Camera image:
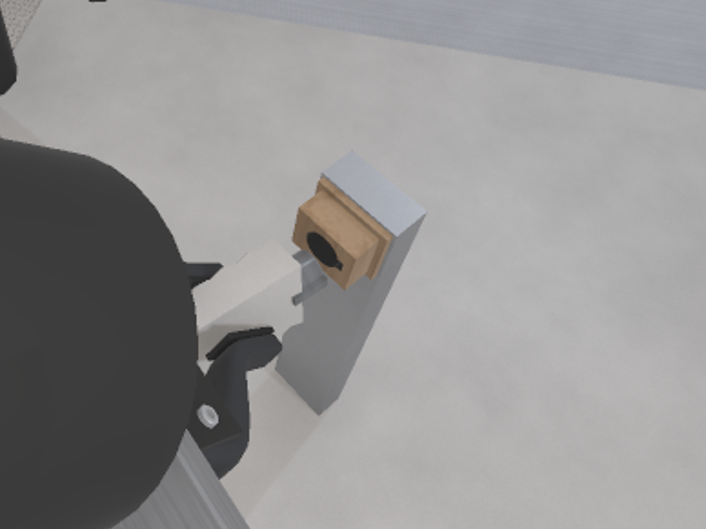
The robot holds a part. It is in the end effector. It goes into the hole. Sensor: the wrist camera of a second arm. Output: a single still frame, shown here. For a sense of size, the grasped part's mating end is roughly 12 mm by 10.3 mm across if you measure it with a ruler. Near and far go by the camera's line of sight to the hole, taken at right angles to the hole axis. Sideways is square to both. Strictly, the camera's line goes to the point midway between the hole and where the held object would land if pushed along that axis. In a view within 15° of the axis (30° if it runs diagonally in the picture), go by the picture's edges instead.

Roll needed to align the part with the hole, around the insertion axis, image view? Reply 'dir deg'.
cw 12

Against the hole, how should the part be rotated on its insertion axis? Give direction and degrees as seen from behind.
Clockwise 12°

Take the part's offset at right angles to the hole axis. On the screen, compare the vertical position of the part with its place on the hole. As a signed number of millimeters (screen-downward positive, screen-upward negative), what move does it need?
-1.7 mm

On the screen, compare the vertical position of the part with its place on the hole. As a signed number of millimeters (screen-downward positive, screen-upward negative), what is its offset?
+1.7 mm

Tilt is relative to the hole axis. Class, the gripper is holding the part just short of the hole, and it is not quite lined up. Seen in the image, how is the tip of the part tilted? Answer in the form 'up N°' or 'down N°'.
down 6°

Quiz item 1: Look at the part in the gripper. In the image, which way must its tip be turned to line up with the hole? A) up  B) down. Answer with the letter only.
A
